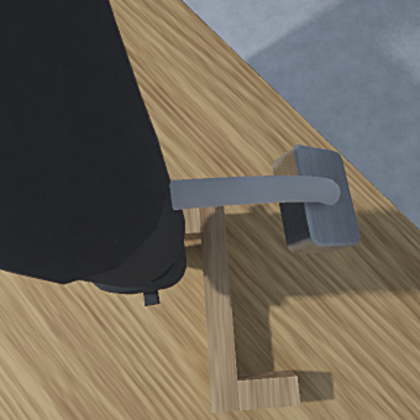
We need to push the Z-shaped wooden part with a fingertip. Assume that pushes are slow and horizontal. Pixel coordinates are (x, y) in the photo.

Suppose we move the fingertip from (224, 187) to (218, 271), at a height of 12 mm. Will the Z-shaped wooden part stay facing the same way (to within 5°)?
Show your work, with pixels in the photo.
In the photo, it goes mostly down.
The center of mass is at (218, 303).
The push's line passes through the center of mass.
Pushing down, through the center of mass, slides it with almost no turn.
Answer: Yes.
